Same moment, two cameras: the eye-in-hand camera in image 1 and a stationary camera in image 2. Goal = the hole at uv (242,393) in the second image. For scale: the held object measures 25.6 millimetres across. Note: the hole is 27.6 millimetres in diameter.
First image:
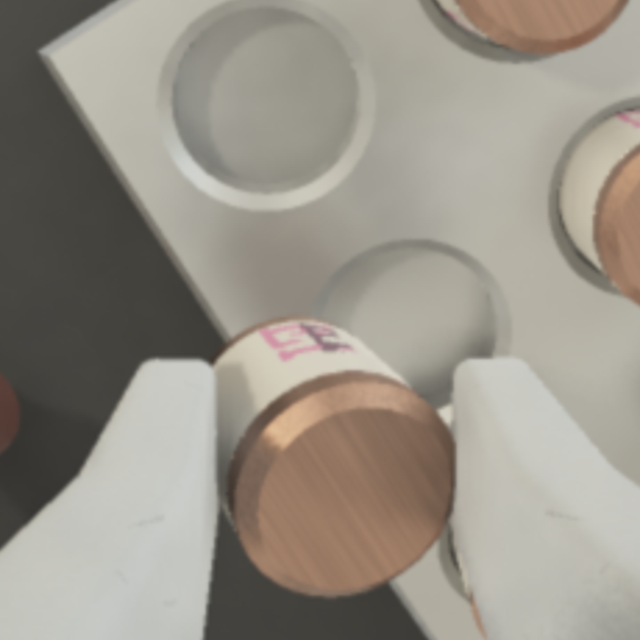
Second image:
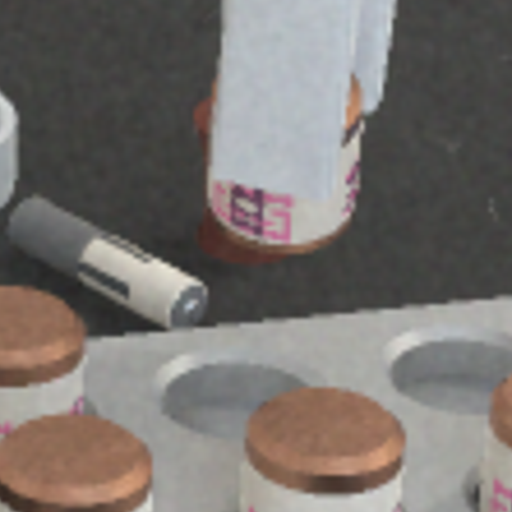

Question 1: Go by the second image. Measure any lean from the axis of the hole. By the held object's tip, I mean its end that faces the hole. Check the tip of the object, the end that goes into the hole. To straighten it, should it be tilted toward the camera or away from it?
Toward the camera
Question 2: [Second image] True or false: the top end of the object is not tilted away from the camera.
True
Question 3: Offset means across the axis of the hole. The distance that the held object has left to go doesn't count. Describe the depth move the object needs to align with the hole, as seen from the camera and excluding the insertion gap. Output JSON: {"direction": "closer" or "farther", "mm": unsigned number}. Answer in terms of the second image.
{"direction": "closer", "mm": 18.8}
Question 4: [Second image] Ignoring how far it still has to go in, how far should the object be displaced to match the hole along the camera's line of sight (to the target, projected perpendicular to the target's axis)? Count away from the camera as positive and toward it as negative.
-18.8 mm
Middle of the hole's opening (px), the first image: (410, 339)
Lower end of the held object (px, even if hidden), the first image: (284, 406)
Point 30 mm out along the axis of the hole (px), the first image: (437, 420)
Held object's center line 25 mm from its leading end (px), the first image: (345, 486)
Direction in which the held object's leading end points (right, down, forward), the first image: [-0.26, -0.18, 0.95]
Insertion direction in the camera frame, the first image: [0.00, -0.22, 0.98]
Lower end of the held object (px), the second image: (280, 211)
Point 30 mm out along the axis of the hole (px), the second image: (253, 240)
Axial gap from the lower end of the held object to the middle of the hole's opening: 26.0 mm
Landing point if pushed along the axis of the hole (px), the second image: (270, 340)
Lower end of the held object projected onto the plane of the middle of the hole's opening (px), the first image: (283, 337)
